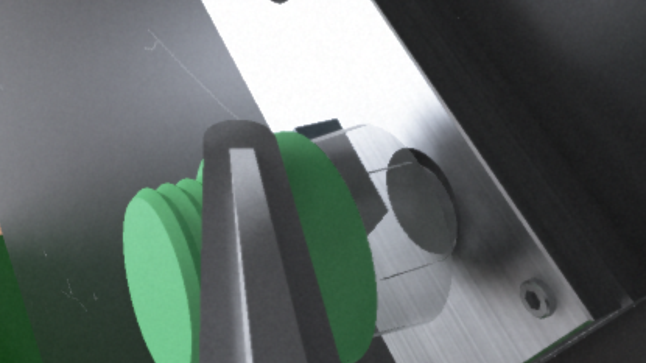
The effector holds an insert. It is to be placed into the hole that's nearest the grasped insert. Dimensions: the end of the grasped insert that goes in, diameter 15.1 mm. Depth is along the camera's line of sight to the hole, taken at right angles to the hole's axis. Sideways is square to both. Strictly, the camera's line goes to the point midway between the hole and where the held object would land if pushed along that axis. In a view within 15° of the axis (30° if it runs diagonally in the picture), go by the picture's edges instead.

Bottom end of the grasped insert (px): (424, 210)
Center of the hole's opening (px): (420, 200)
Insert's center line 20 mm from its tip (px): (313, 242)
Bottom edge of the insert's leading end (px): (441, 258)
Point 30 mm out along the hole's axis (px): (255, 257)
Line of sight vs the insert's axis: 55°

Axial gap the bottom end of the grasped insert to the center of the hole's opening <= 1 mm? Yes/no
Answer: Yes
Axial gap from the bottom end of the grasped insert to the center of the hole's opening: 0.5 mm
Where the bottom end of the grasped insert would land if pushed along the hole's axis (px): (426, 209)
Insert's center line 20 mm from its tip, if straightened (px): (316, 248)
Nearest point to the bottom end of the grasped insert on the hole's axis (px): (418, 201)

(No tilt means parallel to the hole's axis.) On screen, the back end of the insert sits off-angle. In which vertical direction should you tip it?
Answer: Down

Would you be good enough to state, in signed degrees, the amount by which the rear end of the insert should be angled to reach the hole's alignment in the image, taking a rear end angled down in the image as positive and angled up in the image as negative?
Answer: +3°

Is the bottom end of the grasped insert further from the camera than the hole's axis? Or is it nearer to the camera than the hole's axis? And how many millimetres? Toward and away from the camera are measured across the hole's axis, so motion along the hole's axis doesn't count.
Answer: 0.4 mm nearer
